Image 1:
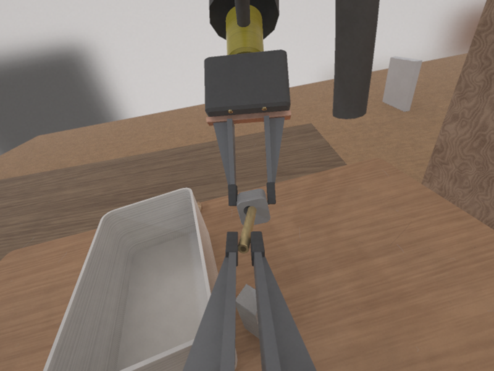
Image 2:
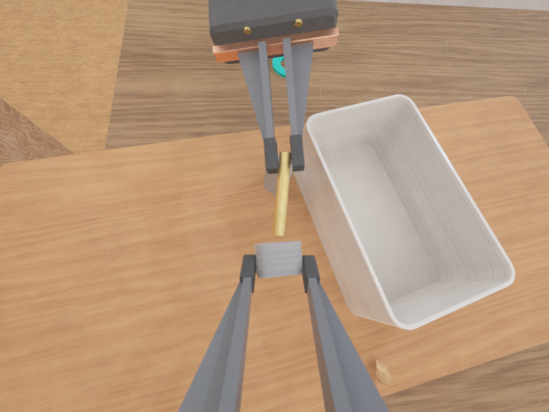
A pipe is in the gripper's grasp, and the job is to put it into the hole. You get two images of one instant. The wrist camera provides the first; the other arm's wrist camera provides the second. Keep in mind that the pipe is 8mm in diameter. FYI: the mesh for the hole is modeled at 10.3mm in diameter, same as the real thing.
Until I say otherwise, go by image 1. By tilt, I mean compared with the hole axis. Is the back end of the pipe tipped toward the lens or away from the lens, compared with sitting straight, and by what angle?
Toward the lens, 3°

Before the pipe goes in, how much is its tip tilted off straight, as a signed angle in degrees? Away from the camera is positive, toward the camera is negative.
+3°

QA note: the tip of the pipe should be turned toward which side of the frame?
Left

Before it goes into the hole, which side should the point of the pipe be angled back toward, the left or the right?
It should be angled back toward the left.

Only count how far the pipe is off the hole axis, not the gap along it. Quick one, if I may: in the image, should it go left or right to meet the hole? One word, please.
left

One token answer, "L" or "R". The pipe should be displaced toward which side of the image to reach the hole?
L

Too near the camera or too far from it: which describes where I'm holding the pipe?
Too near the camera.

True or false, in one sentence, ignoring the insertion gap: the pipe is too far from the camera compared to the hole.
False, it is not too far from the camera.

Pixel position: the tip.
(252, 209)

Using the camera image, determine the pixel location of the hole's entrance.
(248, 210)

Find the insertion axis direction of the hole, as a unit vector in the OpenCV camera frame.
[-0.04, -0.42, 0.91]

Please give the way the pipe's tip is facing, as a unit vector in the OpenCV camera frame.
[0.13, -0.39, 0.91]

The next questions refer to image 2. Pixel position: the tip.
(278, 235)

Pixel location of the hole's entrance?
(283, 242)

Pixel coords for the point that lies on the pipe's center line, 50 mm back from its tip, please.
(285, 160)

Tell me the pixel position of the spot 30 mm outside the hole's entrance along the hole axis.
(279, 197)

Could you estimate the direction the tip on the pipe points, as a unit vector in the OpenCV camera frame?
[-0.09, 0.99, -0.09]

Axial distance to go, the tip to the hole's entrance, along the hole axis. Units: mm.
4.6 mm

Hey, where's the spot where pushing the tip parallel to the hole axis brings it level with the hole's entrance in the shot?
(278, 242)

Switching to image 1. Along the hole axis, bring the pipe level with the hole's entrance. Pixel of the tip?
(251, 207)
